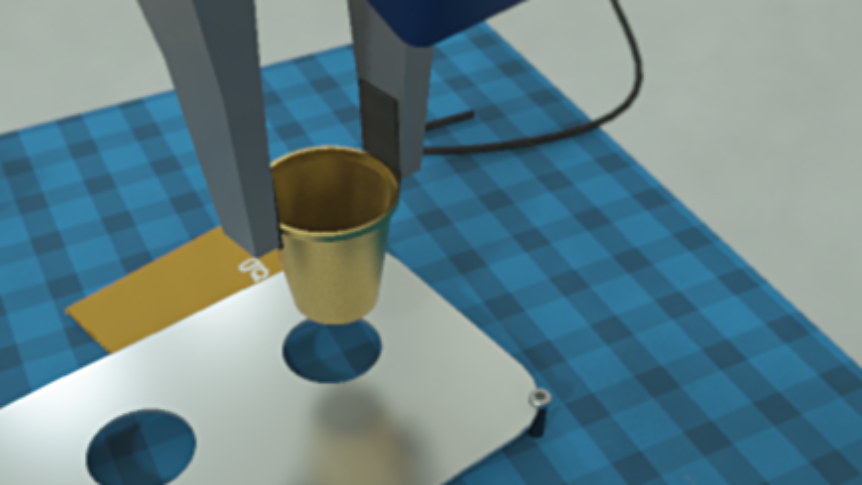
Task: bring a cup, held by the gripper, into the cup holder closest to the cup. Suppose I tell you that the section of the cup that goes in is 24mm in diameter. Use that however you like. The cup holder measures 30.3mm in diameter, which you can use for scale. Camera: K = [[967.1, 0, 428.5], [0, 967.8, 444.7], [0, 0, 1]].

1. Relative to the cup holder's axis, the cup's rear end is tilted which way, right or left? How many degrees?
right, 1 degree

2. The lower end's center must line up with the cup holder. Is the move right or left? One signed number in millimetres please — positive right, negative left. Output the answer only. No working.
-2.8

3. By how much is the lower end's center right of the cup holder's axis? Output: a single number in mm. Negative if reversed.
2.8

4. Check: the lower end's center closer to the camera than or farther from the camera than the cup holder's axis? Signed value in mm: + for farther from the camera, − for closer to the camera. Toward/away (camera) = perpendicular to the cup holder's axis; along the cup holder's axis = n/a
-4.2
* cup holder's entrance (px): [332, 347]
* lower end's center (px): [336, 294]
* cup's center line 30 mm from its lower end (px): [328, 206]
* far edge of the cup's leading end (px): [332, 266]
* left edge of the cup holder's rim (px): [281, 352]
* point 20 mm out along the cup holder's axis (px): [326, 297]
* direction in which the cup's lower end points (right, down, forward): [-0.01, 0.63, 0.77]
